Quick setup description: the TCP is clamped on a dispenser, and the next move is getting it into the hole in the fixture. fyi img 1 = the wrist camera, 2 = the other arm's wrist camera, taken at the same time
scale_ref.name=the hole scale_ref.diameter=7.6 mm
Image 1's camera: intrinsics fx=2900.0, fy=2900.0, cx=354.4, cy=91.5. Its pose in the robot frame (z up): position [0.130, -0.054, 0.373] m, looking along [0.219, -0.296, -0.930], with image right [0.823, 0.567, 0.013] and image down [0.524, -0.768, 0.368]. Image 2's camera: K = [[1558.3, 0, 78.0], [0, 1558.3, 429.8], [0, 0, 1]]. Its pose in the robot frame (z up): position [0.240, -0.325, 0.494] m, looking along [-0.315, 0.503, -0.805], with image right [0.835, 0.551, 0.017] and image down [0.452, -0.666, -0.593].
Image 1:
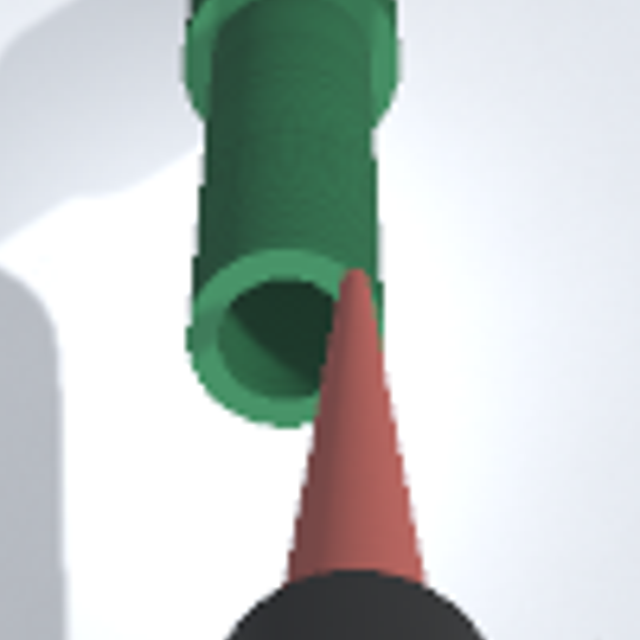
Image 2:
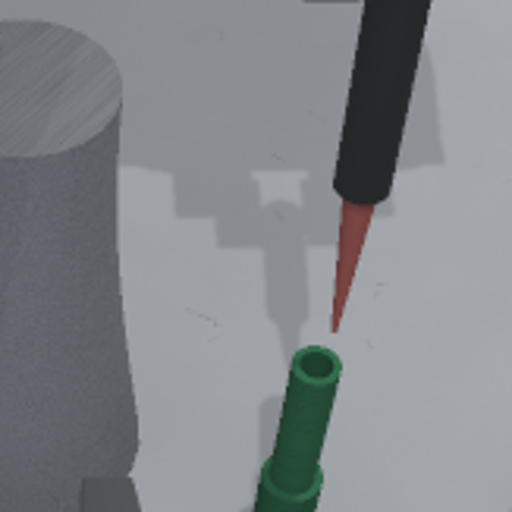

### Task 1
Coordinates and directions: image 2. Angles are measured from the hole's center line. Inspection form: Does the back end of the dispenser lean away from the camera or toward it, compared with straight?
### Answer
The back end leans 2° away from the camera.
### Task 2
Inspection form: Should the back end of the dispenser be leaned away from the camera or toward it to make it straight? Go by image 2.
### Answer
The back end should be leaned 2° toward the camera.
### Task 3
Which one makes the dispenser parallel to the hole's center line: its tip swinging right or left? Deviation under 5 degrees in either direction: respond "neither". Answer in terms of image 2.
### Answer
neither
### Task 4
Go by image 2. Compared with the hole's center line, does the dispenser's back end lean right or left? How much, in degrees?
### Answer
Left, 1 degree
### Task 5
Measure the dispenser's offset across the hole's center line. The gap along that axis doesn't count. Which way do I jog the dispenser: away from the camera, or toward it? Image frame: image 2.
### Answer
toward
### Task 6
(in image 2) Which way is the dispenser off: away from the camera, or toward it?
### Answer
away
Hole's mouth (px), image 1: (285, 340)
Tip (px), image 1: (354, 280)
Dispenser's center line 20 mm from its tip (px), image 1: (354, 446)
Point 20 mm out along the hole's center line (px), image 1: (282, 521)
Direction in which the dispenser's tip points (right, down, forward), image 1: [0.00, -0.33, 0.94]
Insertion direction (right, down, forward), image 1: [-0.01, -0.37, 0.93]
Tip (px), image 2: (334, 330)
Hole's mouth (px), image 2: (316, 365)
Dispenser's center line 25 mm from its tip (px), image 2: (349, 249)
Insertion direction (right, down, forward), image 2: [-0.02, 0.59, 0.80]
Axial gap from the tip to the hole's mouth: 4.7 mm
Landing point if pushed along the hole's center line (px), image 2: (330, 344)
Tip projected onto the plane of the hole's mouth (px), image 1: (353, 244)
